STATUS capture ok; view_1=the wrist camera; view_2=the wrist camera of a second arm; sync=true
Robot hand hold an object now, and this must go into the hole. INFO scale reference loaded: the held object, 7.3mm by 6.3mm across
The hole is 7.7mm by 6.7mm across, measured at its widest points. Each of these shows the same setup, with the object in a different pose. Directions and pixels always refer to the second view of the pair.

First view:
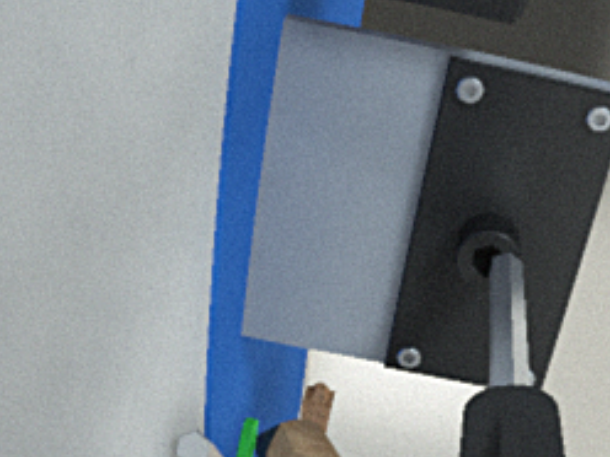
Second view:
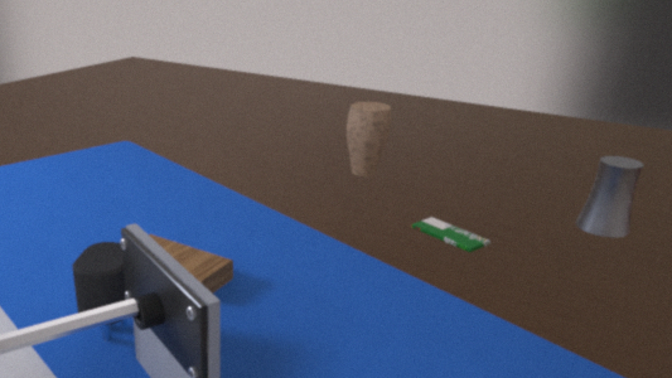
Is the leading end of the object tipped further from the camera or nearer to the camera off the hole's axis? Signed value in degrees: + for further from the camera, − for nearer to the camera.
-1

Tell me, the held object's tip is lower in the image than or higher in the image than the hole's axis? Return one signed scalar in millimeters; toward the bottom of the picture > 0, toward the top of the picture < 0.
-3.2

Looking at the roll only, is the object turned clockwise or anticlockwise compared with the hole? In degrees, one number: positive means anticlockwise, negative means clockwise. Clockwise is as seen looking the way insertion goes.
0
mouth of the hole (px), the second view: (137, 314)
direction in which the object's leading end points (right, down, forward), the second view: [0.89, -0.22, 0.40]

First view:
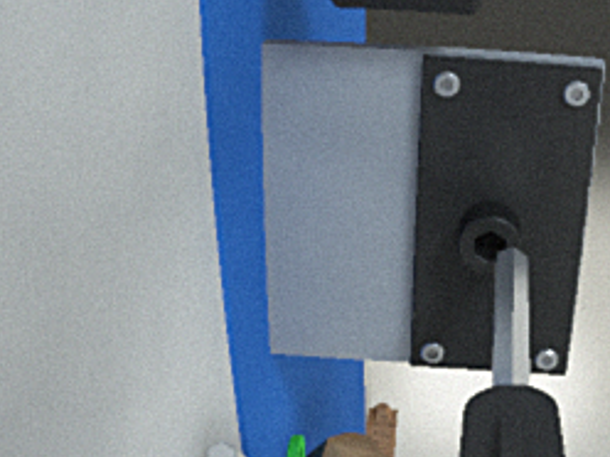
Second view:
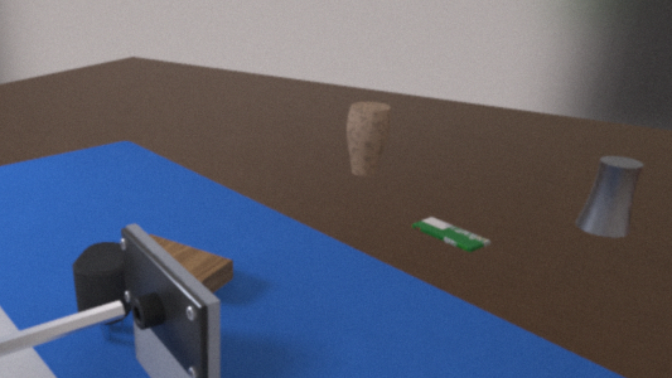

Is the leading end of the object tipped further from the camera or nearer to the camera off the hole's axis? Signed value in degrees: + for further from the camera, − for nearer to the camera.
+1

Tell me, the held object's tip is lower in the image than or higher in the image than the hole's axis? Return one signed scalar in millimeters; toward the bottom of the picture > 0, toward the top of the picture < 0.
-3.9

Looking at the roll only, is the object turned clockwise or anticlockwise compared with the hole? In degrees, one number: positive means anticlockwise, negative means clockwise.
-3
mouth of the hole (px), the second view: (137, 314)
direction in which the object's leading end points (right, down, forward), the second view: [0.87, -0.25, 0.43]
